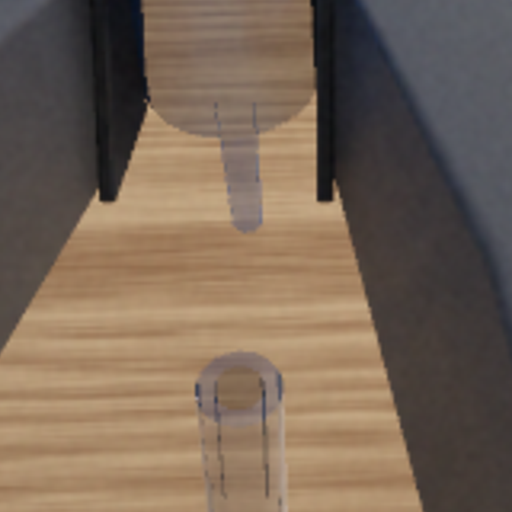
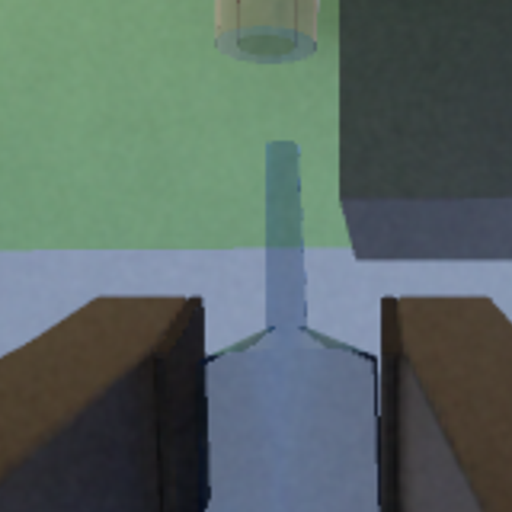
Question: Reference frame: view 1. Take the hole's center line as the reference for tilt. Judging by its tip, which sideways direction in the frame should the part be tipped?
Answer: Left
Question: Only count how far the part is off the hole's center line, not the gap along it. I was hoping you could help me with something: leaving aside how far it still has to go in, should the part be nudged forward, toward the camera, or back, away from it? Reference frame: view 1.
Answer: forward
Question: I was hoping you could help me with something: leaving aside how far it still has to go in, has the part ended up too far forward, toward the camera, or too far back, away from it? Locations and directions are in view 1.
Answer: back
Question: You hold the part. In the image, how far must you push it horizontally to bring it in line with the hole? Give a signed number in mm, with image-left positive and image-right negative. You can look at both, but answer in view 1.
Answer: +2 mm
